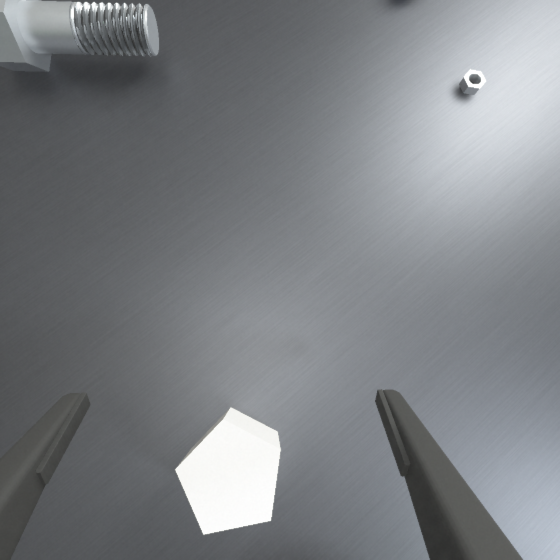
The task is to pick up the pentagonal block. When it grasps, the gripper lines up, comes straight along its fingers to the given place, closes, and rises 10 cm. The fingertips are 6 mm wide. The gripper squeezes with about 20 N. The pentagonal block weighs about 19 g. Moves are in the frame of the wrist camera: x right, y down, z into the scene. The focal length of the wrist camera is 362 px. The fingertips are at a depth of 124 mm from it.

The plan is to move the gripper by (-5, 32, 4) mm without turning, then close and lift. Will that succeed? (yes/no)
yes

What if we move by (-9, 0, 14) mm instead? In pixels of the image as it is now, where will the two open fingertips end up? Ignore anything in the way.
(83, 385) and (342, 383)

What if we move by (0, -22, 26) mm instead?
(122, 324) and (359, 323)
